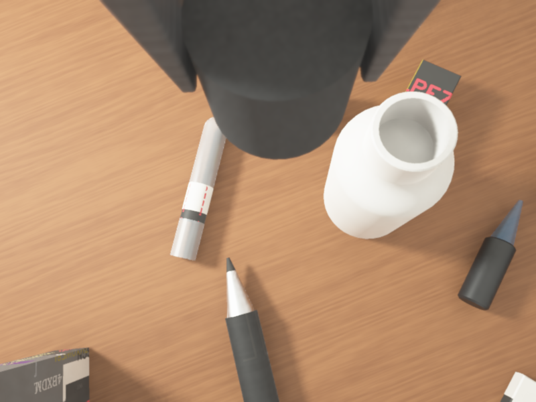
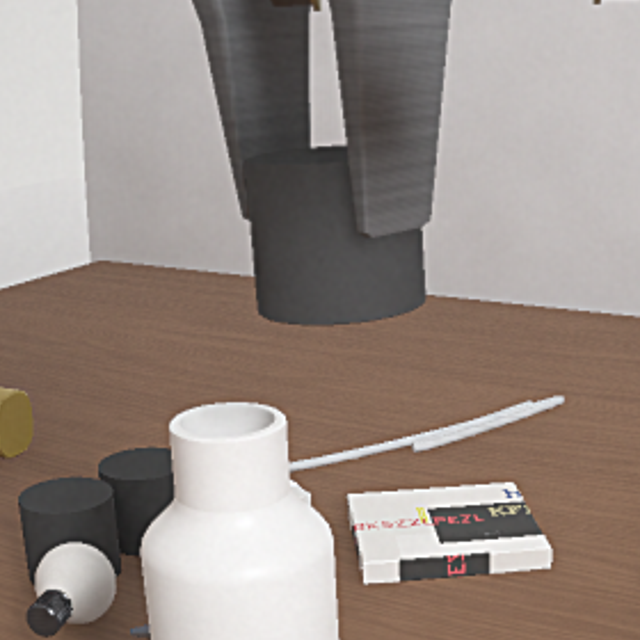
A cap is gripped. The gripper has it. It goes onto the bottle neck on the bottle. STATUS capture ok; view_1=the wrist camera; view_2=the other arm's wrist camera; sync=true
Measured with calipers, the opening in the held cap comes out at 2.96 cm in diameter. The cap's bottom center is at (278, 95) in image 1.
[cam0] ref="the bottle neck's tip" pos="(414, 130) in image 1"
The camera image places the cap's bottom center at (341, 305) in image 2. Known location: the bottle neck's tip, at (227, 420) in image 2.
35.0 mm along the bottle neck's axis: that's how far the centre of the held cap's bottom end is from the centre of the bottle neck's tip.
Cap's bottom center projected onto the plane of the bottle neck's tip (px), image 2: (348, 465)
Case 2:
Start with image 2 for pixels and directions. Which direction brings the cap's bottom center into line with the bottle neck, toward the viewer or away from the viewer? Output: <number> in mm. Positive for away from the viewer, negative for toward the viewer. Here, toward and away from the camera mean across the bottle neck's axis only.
34
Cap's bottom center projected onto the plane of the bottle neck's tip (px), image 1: (283, 143)
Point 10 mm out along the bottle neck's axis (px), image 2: (224, 379)
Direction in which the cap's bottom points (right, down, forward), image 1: [0.05, 0.23, 0.97]
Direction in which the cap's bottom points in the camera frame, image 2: [0.05, 0.98, 0.21]
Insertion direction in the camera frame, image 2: [0.01, 0.97, 0.22]
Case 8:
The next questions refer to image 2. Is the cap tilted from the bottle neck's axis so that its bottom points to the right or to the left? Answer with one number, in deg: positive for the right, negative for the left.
2
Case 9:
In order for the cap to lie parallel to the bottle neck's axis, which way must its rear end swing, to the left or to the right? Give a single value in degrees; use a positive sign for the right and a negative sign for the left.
2
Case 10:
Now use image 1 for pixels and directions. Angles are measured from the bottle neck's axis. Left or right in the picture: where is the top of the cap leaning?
Right
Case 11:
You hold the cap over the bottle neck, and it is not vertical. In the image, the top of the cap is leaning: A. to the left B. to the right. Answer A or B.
B
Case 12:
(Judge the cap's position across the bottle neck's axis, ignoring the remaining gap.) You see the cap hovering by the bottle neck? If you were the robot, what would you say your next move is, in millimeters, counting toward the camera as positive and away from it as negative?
-17 mm
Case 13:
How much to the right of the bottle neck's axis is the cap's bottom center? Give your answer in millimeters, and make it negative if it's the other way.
-40
